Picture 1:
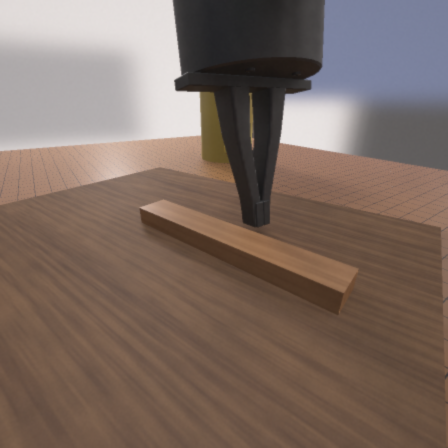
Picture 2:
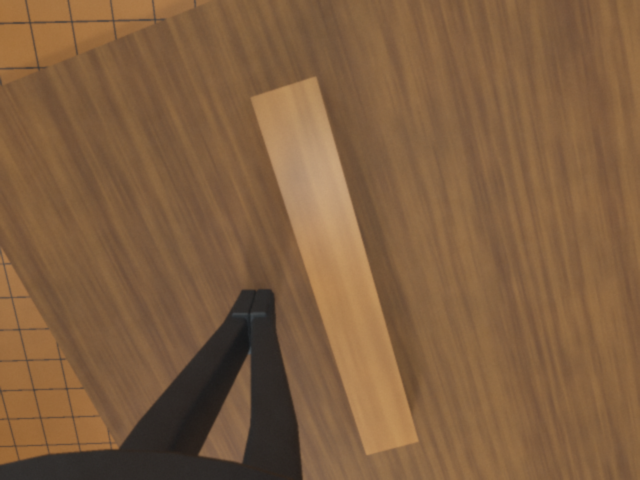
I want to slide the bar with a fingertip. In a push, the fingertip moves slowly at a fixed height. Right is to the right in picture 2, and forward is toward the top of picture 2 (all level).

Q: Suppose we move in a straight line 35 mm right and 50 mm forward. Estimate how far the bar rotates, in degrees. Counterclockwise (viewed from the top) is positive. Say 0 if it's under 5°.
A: -21

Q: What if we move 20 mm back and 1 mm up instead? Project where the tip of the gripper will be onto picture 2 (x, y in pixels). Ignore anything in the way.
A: (259, 354)

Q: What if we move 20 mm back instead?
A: (260, 353)
